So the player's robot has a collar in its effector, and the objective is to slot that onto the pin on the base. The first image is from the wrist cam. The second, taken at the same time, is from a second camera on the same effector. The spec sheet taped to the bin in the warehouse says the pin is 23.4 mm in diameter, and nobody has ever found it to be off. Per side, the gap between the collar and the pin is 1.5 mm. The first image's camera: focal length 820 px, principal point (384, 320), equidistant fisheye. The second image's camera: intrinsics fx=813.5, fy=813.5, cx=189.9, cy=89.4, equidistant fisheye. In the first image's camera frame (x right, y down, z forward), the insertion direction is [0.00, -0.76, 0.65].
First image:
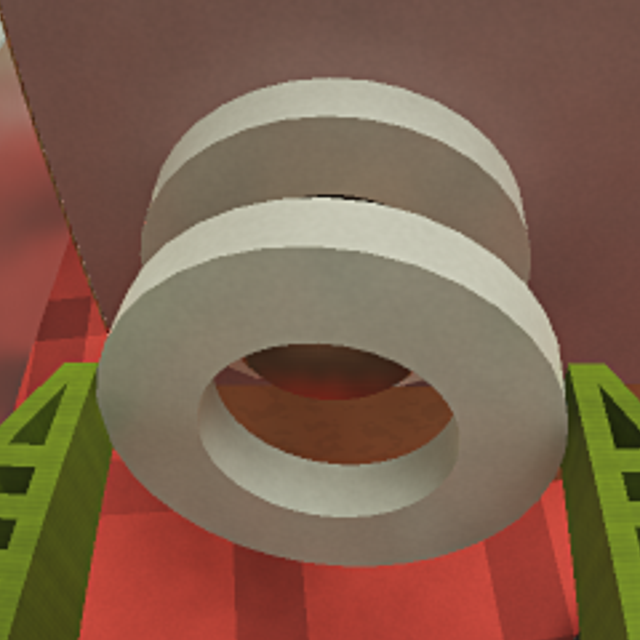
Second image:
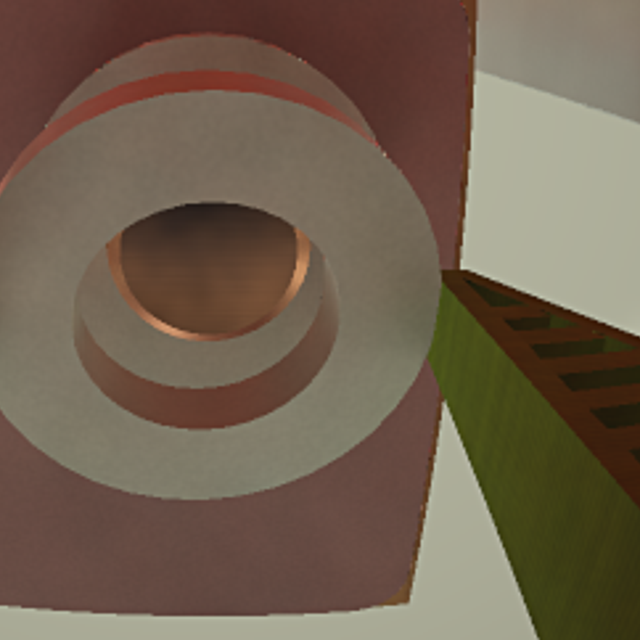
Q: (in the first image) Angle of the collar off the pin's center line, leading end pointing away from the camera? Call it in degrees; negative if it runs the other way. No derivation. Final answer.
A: 8
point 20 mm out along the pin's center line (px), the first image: (322, 507)
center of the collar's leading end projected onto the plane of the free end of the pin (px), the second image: (201, 267)
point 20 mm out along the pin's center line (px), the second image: (212, 325)
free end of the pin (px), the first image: (330, 348)
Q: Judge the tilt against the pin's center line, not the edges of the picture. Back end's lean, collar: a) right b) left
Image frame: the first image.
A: b
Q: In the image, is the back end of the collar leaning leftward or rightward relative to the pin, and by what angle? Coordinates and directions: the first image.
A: Leftward, 4°
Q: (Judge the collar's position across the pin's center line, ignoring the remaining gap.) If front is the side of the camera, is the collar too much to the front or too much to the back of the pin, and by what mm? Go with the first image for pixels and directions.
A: Too much to the front, 2 mm.
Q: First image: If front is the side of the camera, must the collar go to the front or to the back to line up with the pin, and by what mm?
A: To the back, 2 mm.
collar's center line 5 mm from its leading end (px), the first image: (329, 421)
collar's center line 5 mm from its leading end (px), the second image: (205, 312)
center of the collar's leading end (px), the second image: (201, 288)
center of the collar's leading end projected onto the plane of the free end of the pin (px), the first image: (337, 339)
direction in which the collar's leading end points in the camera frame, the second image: [-0.06, -0.27, 0.96]
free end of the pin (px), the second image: (208, 253)
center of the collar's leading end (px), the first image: (335, 386)
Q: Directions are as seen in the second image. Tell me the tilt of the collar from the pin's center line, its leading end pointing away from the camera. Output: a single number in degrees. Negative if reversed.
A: -8
